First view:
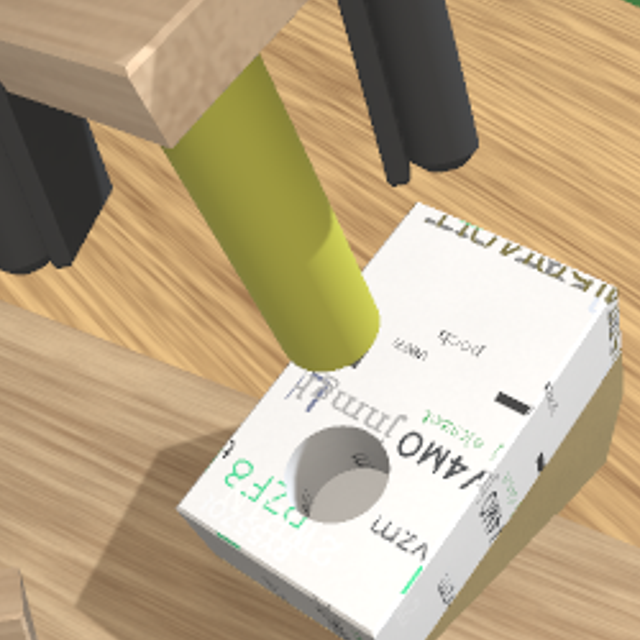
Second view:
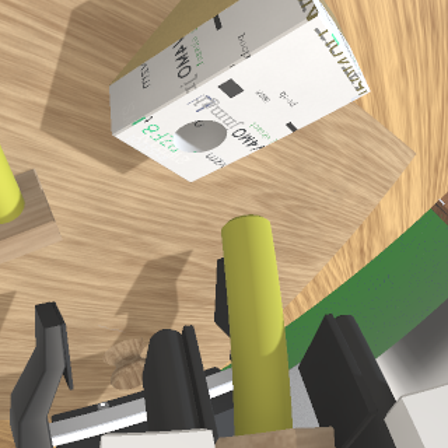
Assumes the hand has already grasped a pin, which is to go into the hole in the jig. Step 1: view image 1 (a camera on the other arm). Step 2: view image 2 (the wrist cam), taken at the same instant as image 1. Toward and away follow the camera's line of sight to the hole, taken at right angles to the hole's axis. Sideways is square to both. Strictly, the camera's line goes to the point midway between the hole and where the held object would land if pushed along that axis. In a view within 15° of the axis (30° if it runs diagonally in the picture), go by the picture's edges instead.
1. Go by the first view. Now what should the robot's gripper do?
Swing the pin's back end 2° nearer to the camera, pivoting on its tip. Move the pin 7.3 mm to the left and 1.1 mm nearer to the camera. Then guide it straight in.
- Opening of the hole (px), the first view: (336, 473)
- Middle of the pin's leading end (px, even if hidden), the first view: (332, 333)
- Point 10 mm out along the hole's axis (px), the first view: (317, 438)
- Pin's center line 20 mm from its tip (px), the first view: (275, 223)
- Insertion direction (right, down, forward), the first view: [0.28, 0.45, 0.85]
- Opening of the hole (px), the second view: (200, 137)
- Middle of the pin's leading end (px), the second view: (245, 224)
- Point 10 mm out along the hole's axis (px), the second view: (205, 169)
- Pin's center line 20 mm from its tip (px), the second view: (255, 307)
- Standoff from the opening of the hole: 26.9 mm
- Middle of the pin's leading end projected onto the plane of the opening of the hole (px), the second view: (226, 130)
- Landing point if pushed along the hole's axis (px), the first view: (381, 442)

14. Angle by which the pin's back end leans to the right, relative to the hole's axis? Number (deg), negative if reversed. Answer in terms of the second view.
-2
